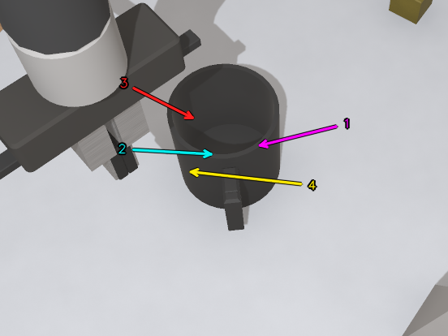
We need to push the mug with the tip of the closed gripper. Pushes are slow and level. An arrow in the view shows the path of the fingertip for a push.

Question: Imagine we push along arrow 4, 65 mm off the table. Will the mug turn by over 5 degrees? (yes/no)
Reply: yes
